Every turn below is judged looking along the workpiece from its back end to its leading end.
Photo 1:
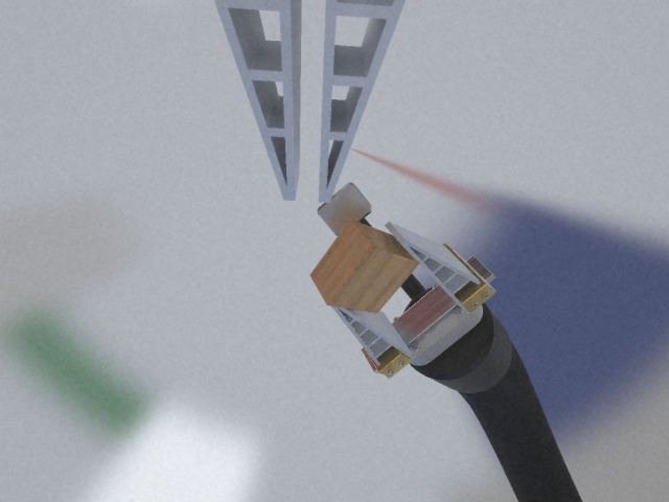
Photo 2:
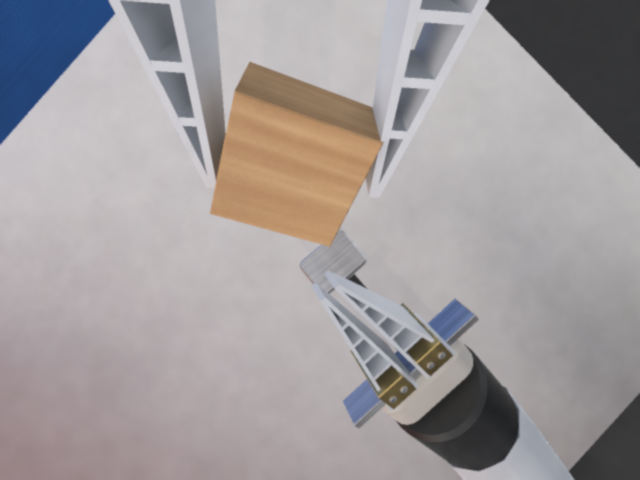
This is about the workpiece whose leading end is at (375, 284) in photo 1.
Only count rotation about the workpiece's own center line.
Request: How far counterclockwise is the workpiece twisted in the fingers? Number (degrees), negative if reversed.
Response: -16

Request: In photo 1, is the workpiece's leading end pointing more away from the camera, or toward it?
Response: Toward
